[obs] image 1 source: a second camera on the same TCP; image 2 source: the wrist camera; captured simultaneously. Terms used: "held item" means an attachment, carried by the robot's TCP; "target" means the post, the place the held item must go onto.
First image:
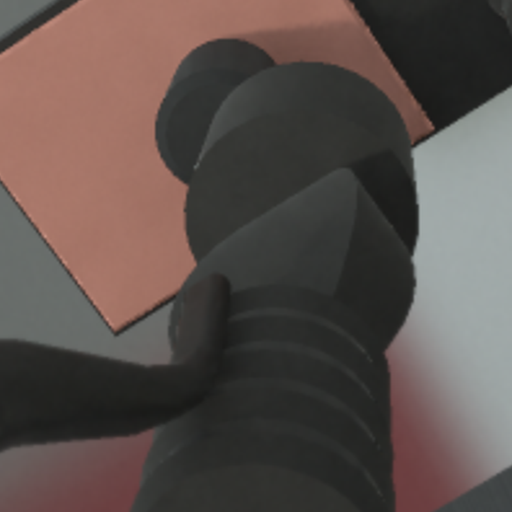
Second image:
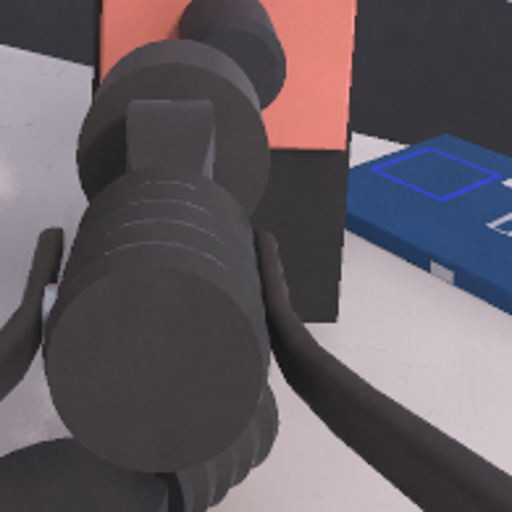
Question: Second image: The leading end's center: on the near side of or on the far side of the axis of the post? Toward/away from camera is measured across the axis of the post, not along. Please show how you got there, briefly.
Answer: The second image: leading end at [176, 122], post at [233, 71]
The first image: leading end at [308, 159], post at [219, 135]
Let g be the gap along the axis, d the offset away from the second image's camera, and s the offset to the right in the second image
s ≈ -12.0 mm
In the second image it looks 7.0 mm out along the axis: 0.32 g + 0.94 d + 0.1 s = 7.0
In the first image it looks 0.7 mm out along the axis: 0.28 g - 0.79 d - 0.54 s = 0.7
Solving: g = 2.0 mm, d = 8.0 mm
So: far side
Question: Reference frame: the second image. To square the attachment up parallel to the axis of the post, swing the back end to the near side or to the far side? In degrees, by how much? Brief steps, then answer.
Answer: Leading end at [176, 122]
50 mm back along its center line: [167, 221]
If it were straight, that would be at [180, 255]
The difference has a component of 34.9 px to the near side
At about 6.7 px/mm, that's 34.9 / 6.7 = 5.2 mm
Its back end leans asin(5.2 / 50) = 6° that way, so its leading end points to the far side
So: 6 degrees to the far side
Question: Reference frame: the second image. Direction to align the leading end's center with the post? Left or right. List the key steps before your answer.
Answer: Leading end at [176, 122], post at [233, 71]
Gap along the axis ≈ 1.9 mm
Pushed straight on, it lands at [176, 119]
Its miss has a component of 62.6 px left
Scale that way ≈ 5.22 px/mm
Offset = 62.6 / 5.22 = 12.0 mm
So: right
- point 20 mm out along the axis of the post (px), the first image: [210, 175]
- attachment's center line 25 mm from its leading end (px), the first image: [299, 230]
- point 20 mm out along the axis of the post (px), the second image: [241, 109]
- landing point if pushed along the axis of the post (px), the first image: [308, 156]
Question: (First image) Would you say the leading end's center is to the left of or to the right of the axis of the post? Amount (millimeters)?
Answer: 14.3 mm right
